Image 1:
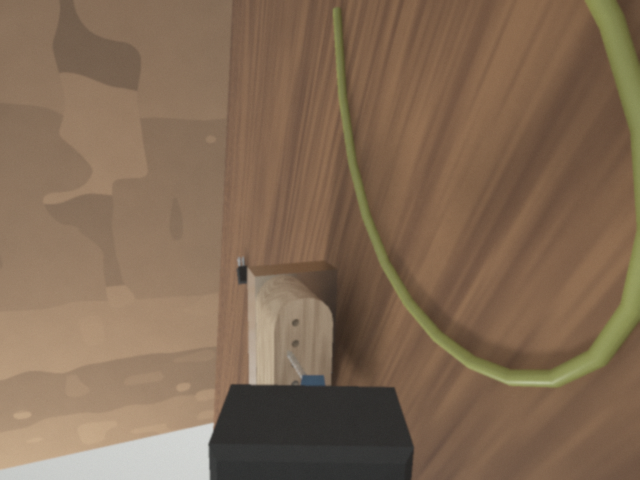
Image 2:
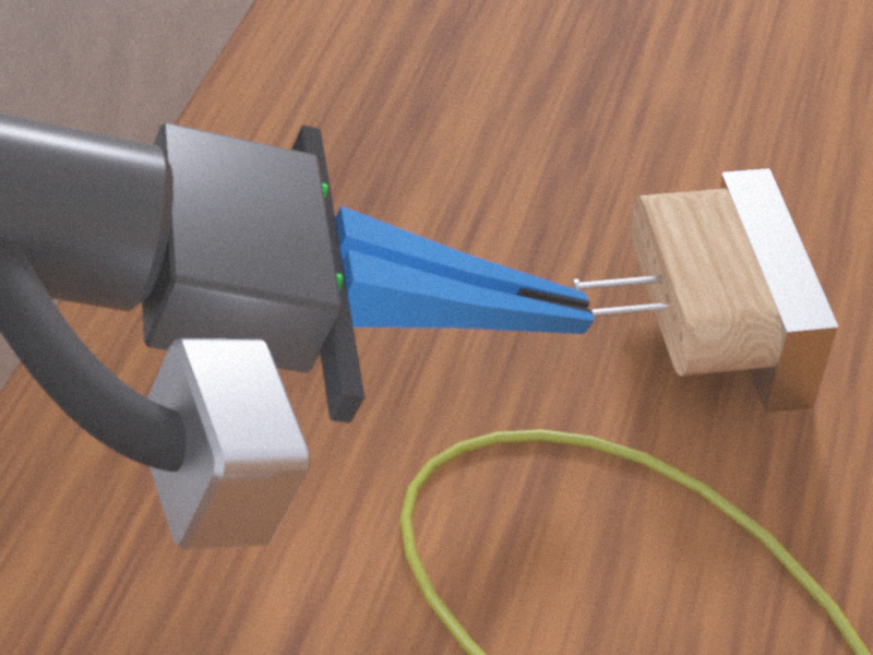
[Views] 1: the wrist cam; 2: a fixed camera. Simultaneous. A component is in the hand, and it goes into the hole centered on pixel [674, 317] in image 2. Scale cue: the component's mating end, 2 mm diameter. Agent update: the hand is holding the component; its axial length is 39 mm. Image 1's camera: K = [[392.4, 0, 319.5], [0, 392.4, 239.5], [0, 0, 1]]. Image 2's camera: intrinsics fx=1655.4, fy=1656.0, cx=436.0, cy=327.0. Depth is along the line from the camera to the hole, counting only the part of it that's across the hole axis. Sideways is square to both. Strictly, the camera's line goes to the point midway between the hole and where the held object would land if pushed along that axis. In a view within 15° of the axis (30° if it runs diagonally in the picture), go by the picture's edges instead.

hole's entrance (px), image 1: (295, 343)
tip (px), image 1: (287, 350)
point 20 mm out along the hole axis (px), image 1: (316, 374)
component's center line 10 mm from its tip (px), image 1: (296, 365)
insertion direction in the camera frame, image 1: [-0.37, -0.21, 0.91]
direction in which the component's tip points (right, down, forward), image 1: [-0.37, -0.21, 0.91]
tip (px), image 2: (670, 306)
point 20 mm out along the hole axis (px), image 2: (605, 323)
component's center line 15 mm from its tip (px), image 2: (619, 311)
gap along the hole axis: 1.2 mm
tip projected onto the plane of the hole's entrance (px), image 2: (674, 306)
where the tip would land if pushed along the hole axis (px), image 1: (286, 348)
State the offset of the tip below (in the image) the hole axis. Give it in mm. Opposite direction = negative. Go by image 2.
-3.1
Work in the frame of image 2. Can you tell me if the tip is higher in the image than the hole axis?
yes
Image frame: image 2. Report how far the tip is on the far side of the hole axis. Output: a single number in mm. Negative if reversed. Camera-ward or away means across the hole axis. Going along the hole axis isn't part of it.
-1.5
